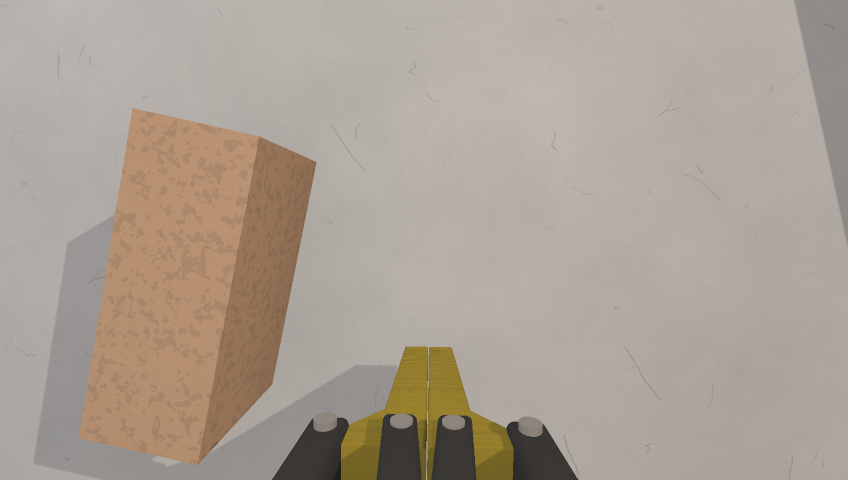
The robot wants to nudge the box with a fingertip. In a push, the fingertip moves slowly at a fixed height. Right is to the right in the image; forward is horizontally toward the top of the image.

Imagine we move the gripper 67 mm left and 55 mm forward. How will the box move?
It slides, and turns counterclockwise by about 25° (seen from above).
